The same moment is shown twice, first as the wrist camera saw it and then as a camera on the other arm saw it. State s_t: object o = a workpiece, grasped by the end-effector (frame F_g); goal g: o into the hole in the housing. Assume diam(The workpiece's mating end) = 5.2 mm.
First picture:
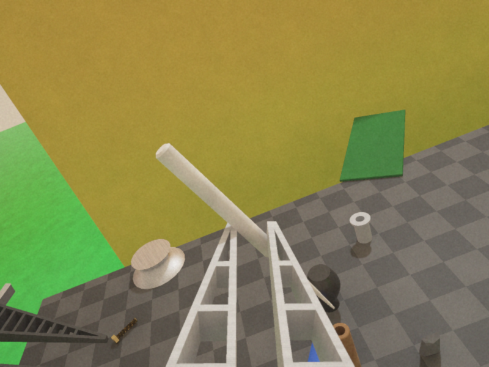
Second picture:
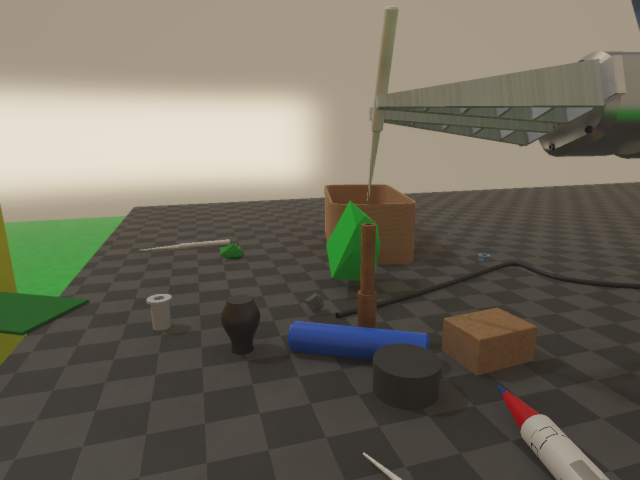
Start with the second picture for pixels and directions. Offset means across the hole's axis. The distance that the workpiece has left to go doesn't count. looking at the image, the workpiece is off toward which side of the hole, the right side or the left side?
the left side

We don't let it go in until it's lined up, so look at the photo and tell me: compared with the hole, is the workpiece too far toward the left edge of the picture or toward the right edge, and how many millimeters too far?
Toward the left edge, 1.0 mm

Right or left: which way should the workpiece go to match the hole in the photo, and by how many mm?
Right, 1.0 mm

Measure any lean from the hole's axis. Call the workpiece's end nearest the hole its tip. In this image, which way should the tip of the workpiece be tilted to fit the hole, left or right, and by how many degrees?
Right, 5 degrees

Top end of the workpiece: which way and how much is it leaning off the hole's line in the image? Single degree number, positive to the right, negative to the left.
5°

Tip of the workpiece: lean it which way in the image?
Right

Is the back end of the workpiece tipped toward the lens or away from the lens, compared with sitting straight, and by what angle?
Toward the lens, 21°
